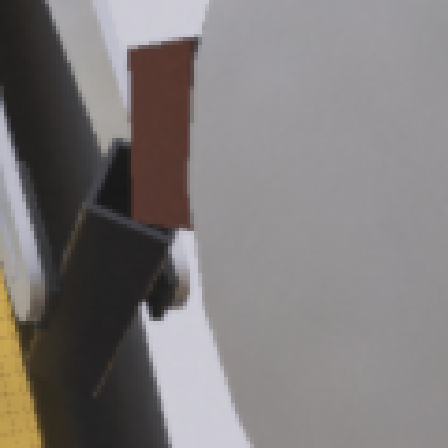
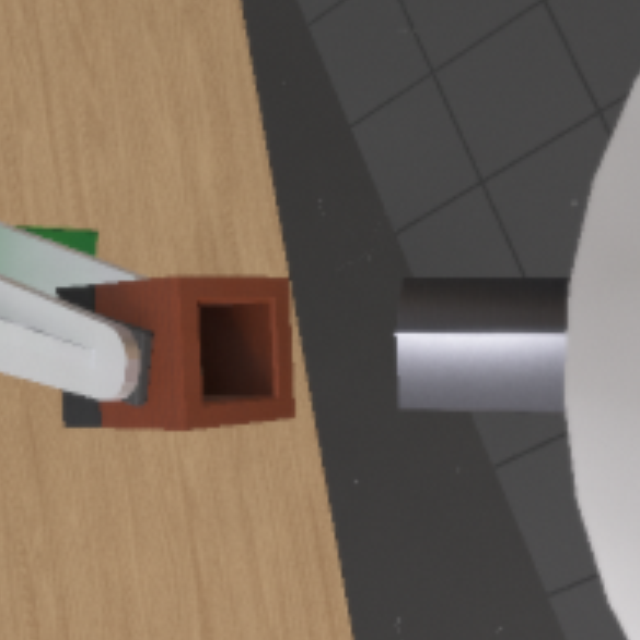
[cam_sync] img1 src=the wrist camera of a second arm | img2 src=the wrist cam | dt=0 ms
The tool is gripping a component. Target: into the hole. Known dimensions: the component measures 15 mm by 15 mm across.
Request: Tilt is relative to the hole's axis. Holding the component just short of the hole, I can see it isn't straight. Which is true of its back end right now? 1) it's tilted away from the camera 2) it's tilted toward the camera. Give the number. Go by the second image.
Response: 1
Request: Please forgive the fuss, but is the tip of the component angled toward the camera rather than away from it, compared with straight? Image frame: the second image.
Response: Yes
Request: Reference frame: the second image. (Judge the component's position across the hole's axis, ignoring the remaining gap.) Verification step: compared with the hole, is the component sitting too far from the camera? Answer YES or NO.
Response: YES
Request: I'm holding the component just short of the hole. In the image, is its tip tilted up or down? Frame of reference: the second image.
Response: Up
